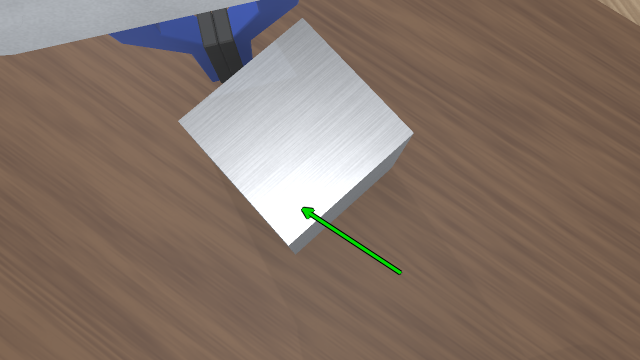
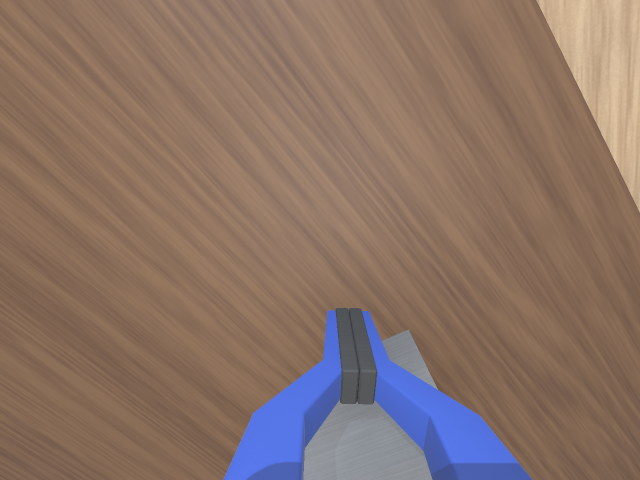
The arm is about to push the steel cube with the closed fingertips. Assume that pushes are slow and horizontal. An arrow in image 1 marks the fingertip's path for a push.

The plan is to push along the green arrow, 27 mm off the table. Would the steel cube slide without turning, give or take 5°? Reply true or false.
false
